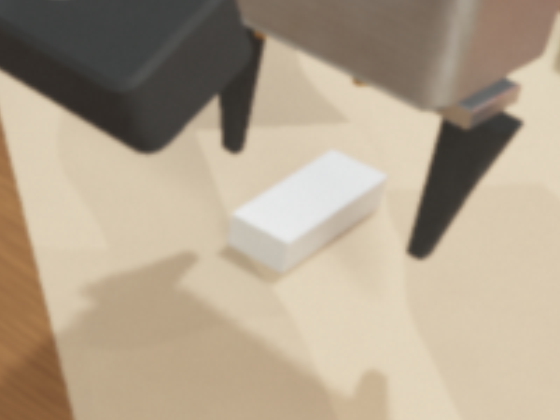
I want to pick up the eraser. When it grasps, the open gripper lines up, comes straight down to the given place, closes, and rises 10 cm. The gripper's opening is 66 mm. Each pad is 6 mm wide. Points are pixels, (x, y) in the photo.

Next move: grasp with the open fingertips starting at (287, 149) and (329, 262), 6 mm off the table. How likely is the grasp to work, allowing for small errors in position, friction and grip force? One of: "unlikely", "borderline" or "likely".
likely
